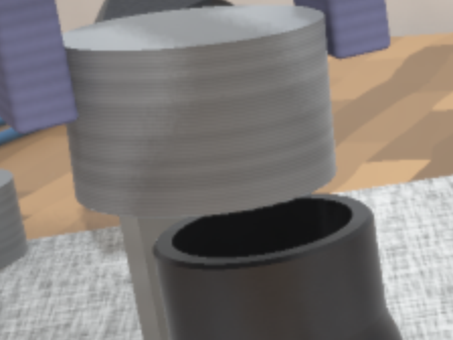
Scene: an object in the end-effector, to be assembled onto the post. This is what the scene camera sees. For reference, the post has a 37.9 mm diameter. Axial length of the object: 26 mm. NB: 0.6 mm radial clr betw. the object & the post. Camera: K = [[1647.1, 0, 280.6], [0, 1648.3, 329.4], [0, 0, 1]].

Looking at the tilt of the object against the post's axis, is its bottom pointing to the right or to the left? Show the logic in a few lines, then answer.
Bottom at (206, 183)
20 mm back along its center line: (193, 61)
If it were straight, that would be at (185, 62)
The difference has a component of 8.6 px to the right
At about 6.29 px/mm, that's 8.6 / 6.29 = 1.4 mm
Its back end leans asin(1.4 / 20) = 4° that way, so its bottom points to the left
So: left

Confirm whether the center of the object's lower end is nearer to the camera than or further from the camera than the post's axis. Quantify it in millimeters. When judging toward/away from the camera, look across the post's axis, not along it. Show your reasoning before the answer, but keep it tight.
Bottom at (206, 183), post at (262, 226)
Gap along the axis ≈ 10.7 mm
Pushed straight on, it lands at (217, 245)
Its miss has a component of 11.2 px nearer to the camera
Scale that way ≈ 1.75 px/mm
Offset = 11.2 / 1.75 = 6.4 mm
So: nearer, 6.4 mm

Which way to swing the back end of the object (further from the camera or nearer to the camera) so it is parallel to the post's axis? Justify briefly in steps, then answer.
If it were straight, the object would be seen about 75° from end-on
It's seen about 77° from end-on
Its back end leans 77 - 75 = 2° further from the camera, so its bottom points nearer to the camera
So: nearer

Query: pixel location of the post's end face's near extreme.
(269, 258)

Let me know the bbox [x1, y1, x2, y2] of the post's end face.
[156, 192, 367, 263]

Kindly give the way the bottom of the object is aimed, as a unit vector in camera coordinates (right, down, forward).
[0.09, 0.94, 0.32]

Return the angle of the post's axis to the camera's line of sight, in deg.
73 degrees

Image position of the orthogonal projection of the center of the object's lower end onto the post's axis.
(252, 165)
